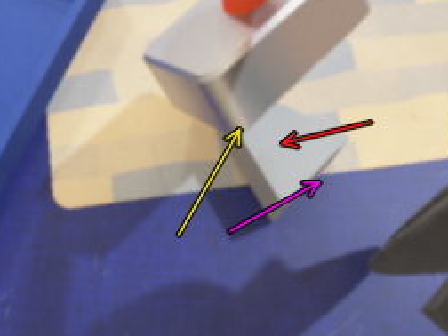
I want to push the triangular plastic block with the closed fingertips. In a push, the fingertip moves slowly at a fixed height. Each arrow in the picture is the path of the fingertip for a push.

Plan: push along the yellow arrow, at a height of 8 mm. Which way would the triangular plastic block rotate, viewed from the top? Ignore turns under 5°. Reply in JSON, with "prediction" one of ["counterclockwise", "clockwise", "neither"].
{"prediction": "clockwise"}
